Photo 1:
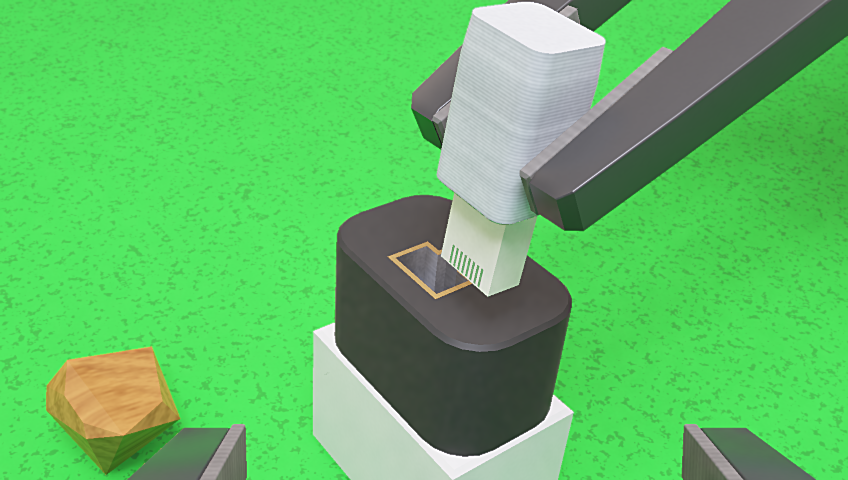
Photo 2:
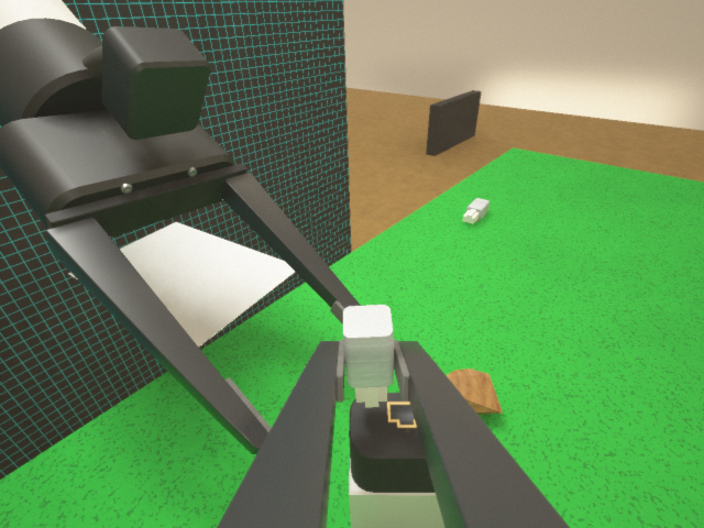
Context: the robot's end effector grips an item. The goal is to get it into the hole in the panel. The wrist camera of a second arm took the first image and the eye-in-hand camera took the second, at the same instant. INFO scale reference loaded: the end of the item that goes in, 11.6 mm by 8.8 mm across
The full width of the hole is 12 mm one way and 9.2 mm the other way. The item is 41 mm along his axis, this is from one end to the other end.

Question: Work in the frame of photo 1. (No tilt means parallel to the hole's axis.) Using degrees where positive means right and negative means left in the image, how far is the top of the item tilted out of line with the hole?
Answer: 4.9°

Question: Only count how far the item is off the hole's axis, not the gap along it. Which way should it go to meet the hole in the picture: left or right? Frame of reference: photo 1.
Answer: Left

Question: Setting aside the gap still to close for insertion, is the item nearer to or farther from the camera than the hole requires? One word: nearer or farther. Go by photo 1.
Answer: nearer

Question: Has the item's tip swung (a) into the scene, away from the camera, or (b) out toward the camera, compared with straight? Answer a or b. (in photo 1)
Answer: b

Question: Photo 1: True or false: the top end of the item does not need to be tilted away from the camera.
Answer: True
